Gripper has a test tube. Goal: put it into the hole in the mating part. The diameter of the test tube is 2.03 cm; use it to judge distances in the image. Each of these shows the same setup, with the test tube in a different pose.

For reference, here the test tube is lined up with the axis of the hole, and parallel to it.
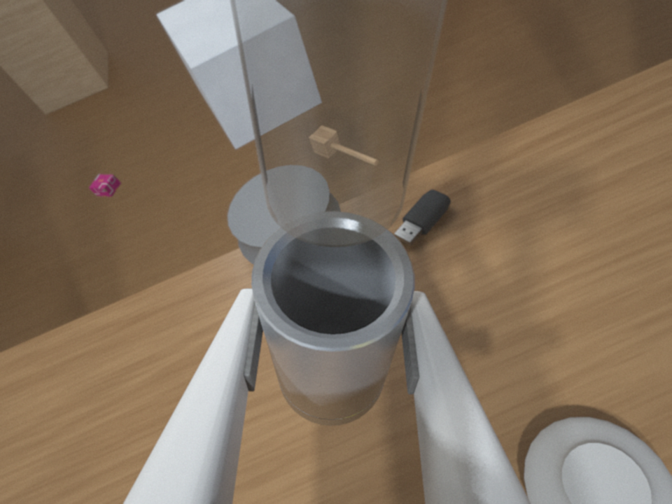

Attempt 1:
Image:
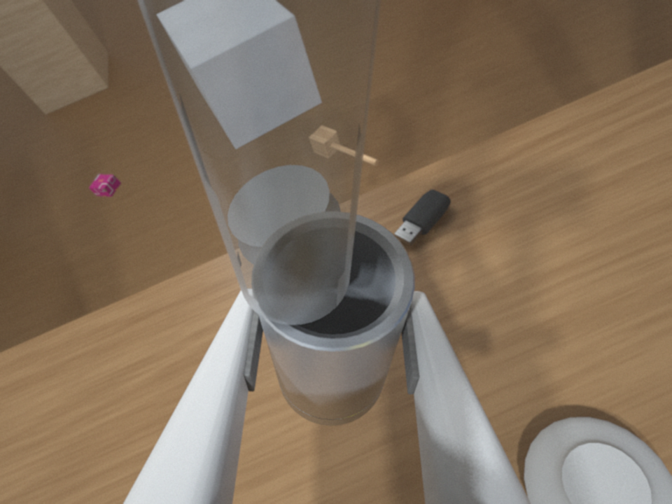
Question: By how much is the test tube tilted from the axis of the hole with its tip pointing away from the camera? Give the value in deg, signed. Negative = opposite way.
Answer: 3
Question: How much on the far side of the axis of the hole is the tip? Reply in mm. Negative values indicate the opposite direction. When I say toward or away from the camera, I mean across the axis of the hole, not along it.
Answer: -1
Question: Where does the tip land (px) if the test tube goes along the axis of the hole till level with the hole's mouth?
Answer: [295, 277]
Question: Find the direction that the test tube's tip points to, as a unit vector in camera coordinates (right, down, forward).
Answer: [-0.03, 0.53, 0.85]

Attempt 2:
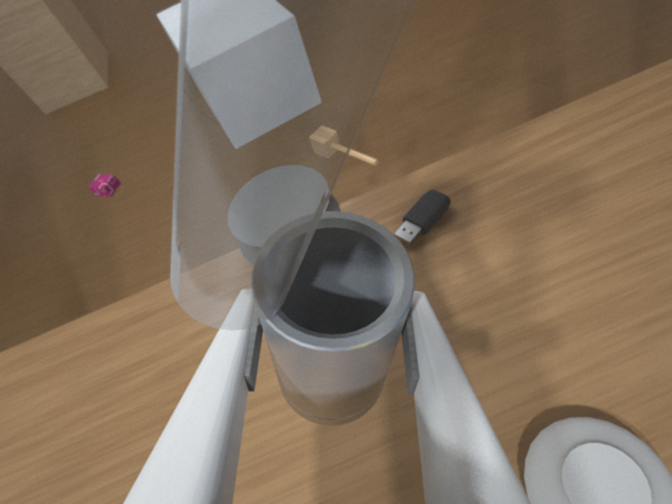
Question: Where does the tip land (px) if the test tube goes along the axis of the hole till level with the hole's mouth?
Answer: [234, 289]
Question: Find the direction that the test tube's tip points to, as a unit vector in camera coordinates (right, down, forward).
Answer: [-0.31, 0.58, 0.75]

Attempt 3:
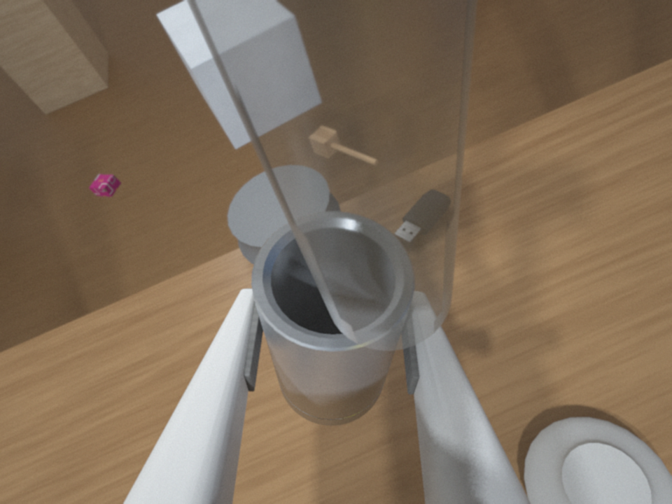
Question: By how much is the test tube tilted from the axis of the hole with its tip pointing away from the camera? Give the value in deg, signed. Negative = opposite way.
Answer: 3
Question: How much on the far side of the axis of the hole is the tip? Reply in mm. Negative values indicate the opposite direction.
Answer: -7
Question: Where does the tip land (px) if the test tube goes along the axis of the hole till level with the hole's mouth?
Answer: [383, 313]
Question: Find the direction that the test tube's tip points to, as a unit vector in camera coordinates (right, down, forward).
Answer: [0.18, 0.54, 0.82]

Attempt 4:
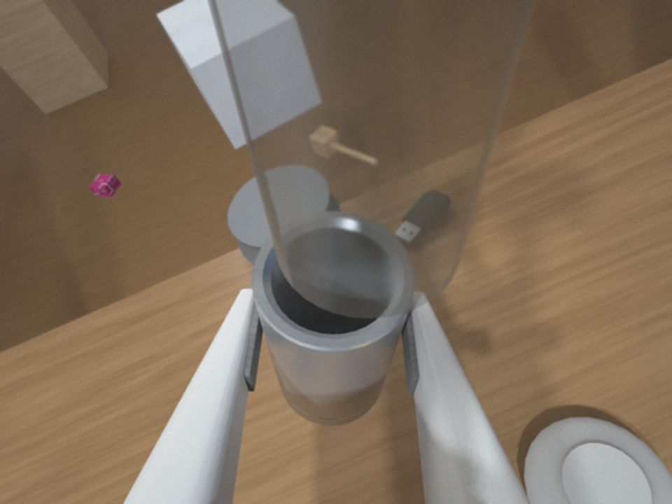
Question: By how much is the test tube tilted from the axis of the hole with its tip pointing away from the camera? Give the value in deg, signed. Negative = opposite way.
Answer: -3
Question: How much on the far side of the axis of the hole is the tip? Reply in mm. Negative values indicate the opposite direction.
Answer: -15
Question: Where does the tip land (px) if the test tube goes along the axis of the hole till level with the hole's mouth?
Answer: [354, 347]
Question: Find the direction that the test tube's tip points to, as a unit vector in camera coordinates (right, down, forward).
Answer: [0.06, 0.61, 0.79]

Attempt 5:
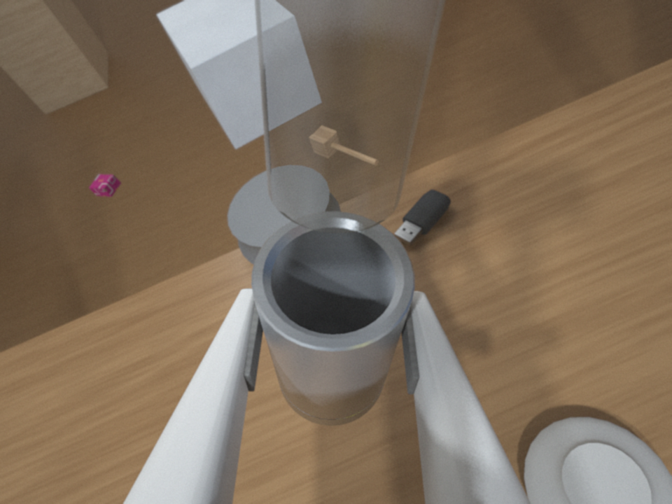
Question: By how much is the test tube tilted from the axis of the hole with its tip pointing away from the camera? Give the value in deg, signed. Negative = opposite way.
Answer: -7
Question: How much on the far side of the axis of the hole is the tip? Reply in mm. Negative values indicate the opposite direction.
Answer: 3
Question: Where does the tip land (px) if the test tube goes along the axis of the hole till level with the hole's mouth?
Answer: [333, 261]
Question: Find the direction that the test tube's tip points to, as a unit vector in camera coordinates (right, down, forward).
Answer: [-0.06, 0.67, 0.74]

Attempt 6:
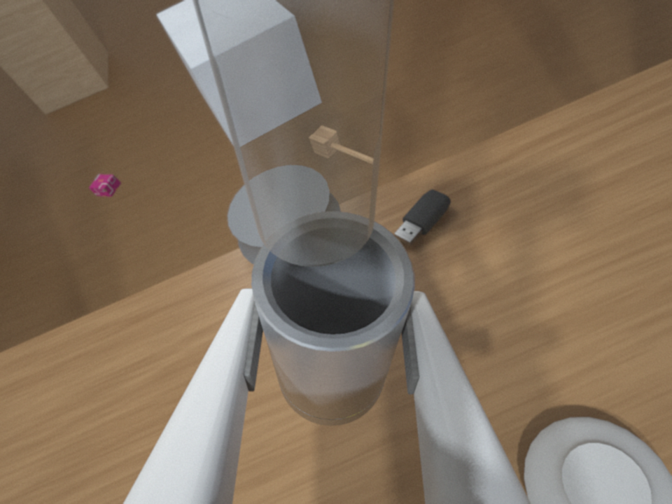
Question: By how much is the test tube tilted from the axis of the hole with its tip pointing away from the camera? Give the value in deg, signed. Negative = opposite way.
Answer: 1
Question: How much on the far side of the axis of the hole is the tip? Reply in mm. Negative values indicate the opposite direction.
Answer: 4
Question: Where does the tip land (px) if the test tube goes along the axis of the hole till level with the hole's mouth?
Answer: [317, 254]
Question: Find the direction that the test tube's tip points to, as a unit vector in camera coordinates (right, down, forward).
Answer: [0.02, 0.56, 0.83]

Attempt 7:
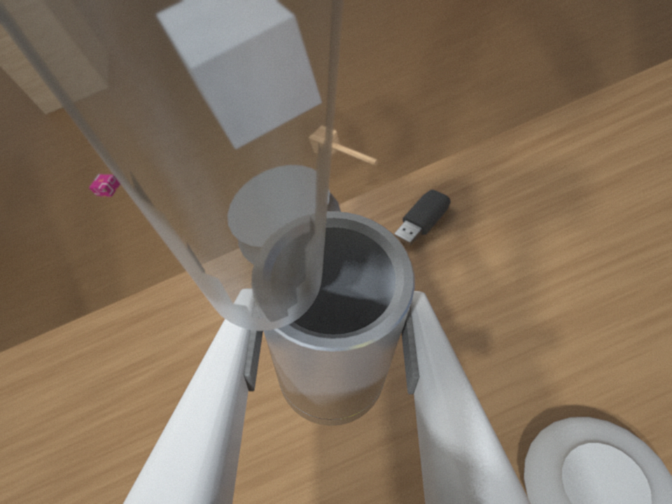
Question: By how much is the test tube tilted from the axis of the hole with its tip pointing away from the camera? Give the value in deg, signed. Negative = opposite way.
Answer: 12
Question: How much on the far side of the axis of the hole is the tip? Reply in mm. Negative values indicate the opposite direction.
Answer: -2
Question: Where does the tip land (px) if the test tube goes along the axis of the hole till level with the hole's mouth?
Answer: [267, 286]
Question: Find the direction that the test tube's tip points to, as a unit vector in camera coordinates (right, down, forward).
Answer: [-0.06, 0.39, 0.92]
